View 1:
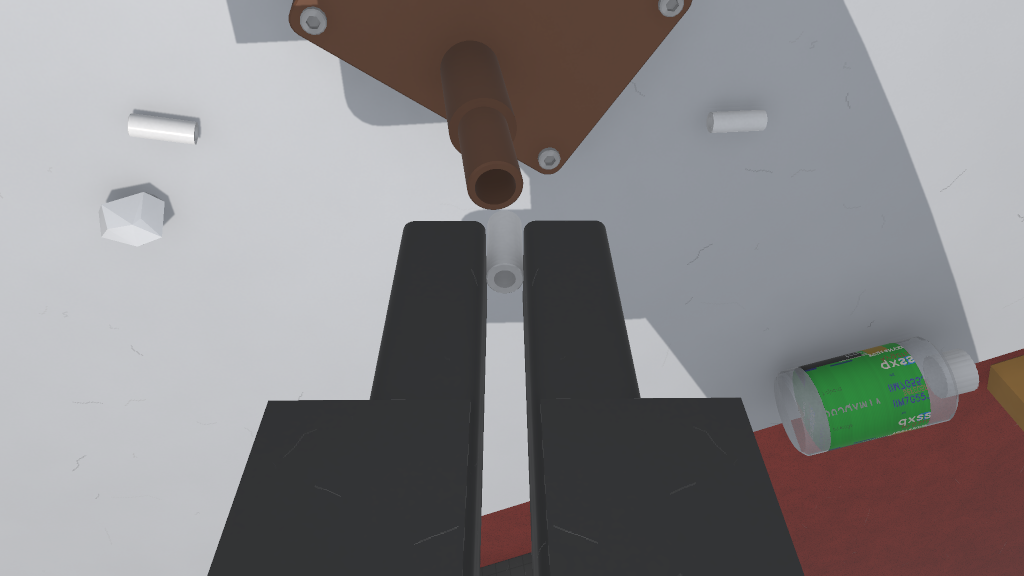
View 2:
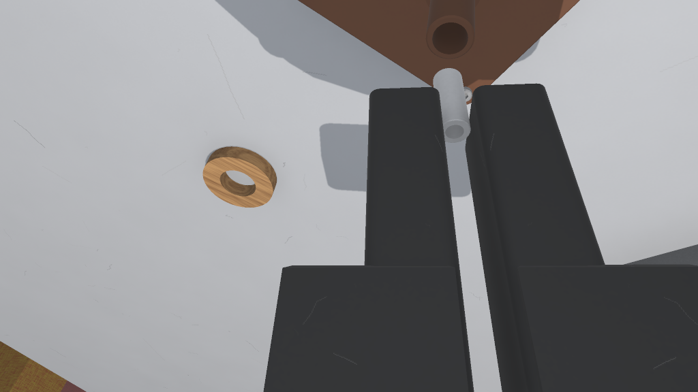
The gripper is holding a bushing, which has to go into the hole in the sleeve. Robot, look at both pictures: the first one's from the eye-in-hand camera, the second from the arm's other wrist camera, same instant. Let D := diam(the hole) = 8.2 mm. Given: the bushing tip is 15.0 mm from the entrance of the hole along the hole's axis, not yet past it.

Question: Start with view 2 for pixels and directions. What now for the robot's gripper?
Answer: Swing the bushing's back end 6.9 degrees left and 2.2 degrees toward the camera, pivoting on its tip. Shift the bushing 1 mm toward the camera. Then slide it straight in.
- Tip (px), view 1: (504, 225)
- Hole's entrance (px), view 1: (495, 187)
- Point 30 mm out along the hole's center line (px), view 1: (516, 281)
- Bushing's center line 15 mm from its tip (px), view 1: (504, 273)
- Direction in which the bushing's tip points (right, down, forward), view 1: [-0.01, -0.60, 0.80]
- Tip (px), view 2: (447, 80)
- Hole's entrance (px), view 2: (450, 38)
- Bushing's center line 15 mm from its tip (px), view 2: (453, 126)
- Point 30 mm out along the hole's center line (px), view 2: (444, 119)
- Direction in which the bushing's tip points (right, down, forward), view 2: [0.04, -0.76, 0.65]
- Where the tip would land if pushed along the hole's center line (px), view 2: (449, 43)
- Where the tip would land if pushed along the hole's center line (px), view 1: (495, 181)
